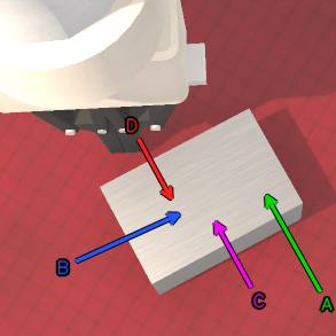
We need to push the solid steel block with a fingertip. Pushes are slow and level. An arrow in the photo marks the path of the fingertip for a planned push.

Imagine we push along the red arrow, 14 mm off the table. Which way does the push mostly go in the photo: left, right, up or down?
down

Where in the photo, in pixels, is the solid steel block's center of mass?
(203, 203)

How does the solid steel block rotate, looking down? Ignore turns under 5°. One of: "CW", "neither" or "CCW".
CCW
